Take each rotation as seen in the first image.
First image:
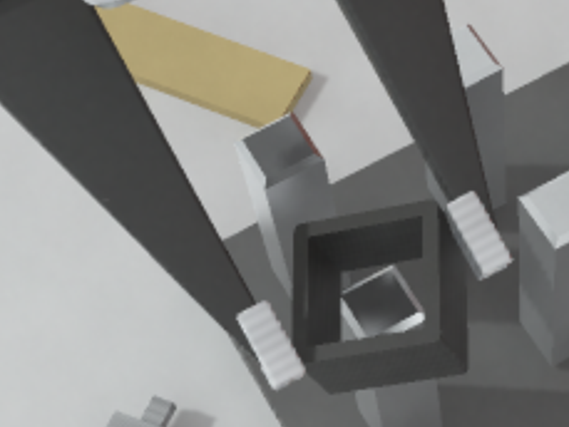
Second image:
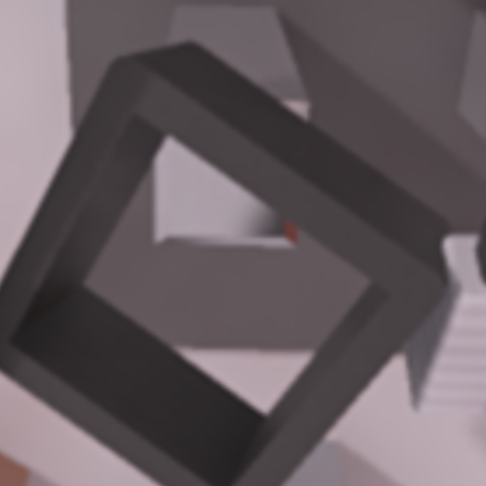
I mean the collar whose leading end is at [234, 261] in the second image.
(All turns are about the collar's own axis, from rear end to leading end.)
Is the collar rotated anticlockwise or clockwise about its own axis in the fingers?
clockwise
